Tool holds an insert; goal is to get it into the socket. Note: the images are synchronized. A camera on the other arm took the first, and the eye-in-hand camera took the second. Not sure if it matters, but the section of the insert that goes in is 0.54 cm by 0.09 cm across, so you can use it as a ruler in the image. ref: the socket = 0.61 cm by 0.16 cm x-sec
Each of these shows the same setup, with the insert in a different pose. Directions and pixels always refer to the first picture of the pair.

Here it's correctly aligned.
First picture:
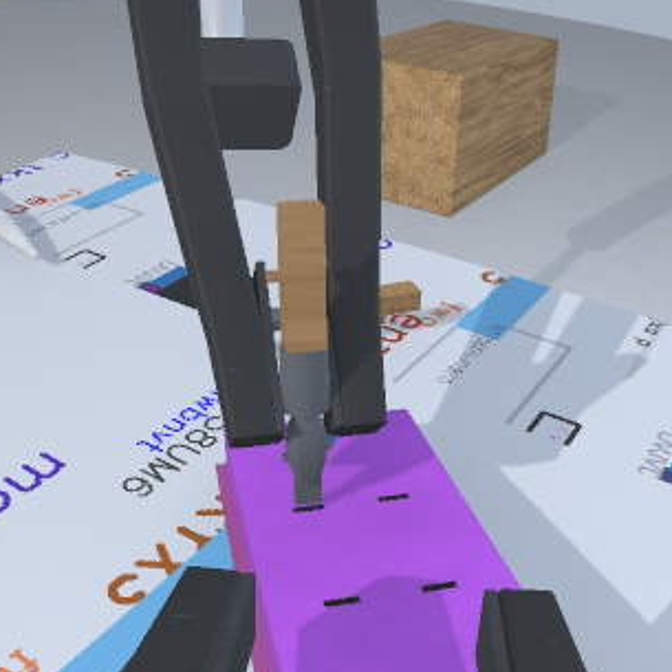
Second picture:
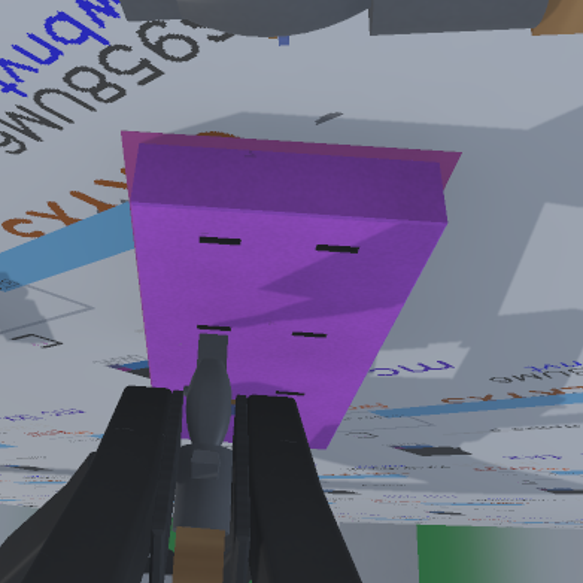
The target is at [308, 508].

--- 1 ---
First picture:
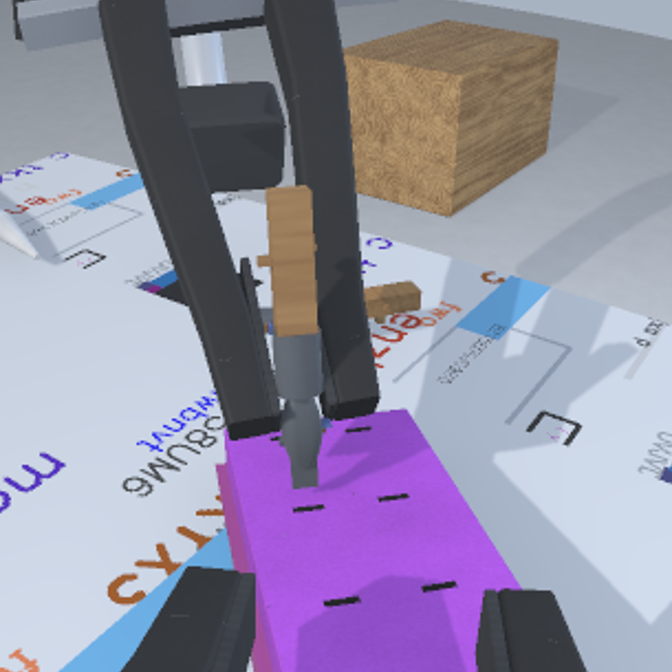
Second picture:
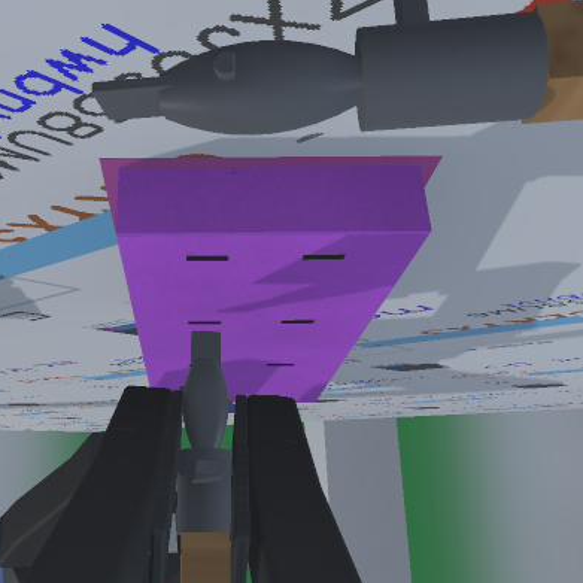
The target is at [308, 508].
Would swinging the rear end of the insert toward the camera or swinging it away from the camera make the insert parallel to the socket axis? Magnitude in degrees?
toward, 1°

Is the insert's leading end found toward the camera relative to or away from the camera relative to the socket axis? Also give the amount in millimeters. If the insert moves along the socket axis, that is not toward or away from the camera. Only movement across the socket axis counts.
away, 4 mm
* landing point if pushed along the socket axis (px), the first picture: [305, 499]
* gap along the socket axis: 3 mm

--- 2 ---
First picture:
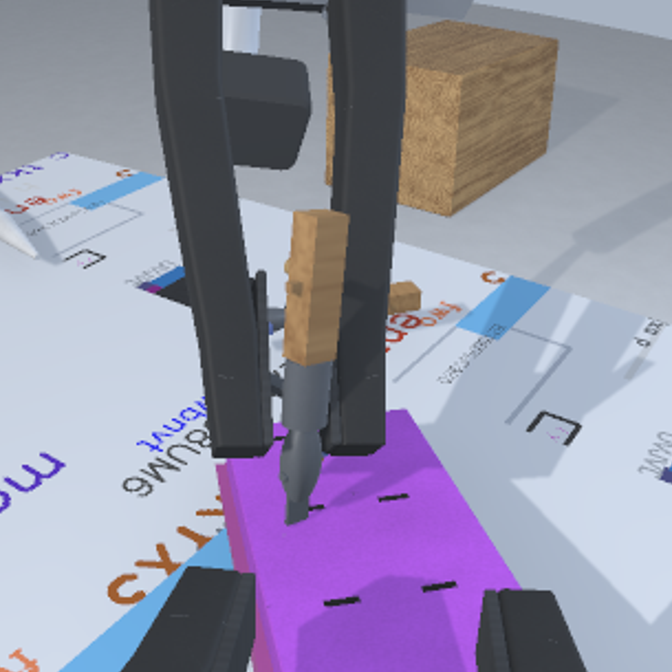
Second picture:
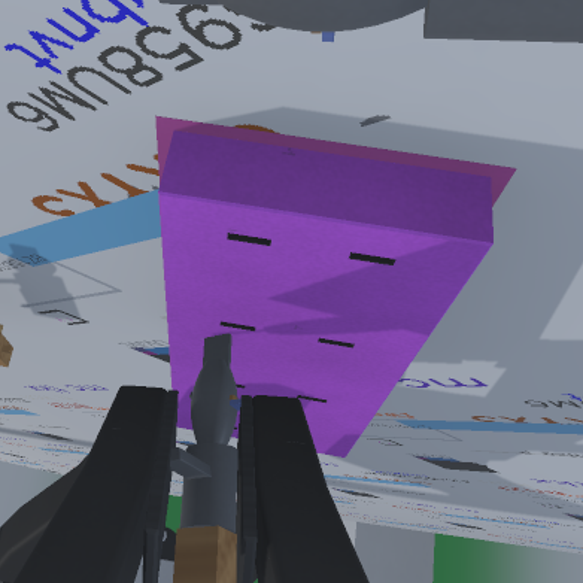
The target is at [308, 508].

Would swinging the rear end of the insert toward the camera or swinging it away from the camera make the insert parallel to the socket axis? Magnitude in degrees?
toward, 4°

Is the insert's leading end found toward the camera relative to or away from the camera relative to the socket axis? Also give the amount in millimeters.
toward, 5 mm

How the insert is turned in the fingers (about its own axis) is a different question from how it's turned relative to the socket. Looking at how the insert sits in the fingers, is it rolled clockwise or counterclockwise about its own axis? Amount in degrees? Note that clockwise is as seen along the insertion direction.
counterclockwise, 31°
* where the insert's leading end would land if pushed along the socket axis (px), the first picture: [296, 523]
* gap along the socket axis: 0 mm

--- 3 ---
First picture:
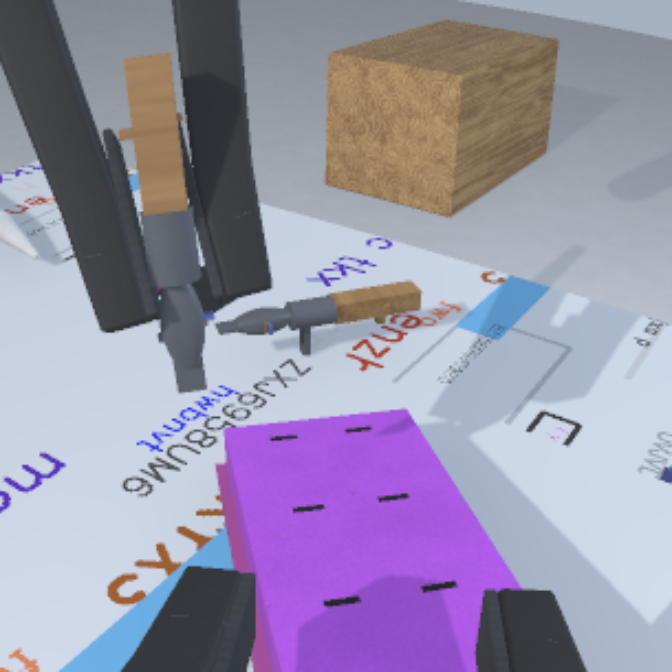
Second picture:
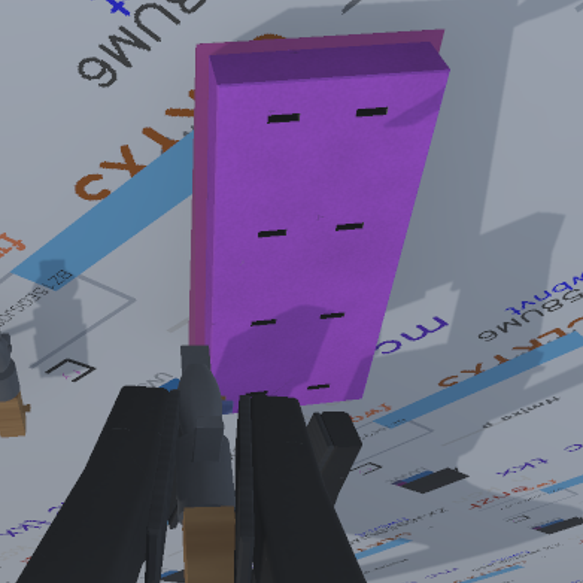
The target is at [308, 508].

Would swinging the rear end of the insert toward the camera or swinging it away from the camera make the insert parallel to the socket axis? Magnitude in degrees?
toward, 3°

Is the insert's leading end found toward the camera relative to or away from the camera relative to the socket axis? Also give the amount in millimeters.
toward, 2 mm

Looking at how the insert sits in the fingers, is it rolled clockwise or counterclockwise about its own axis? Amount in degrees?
clockwise, 2°
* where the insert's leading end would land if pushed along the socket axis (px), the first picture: [204, 521]
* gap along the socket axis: 29 mm

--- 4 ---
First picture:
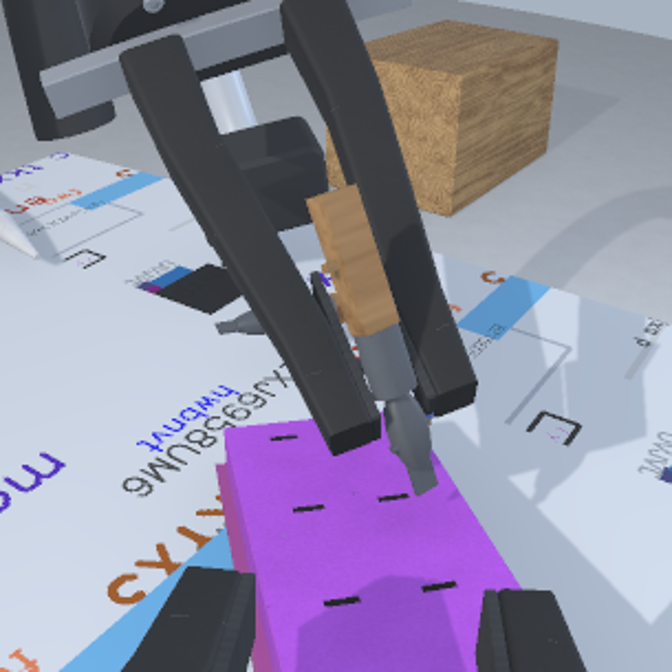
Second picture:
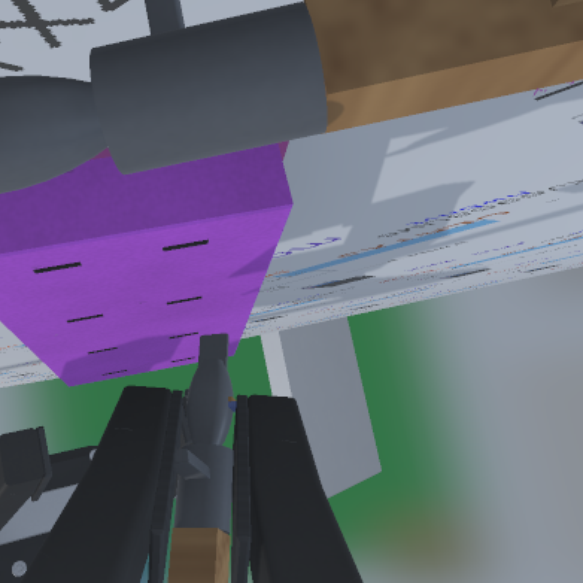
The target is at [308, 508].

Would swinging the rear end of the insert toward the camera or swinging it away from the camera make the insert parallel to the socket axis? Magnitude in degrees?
toward, 9°

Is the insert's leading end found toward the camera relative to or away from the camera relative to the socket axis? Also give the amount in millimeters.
toward, 2 mm
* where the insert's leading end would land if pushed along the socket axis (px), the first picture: [426, 514]
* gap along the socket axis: 6 mm
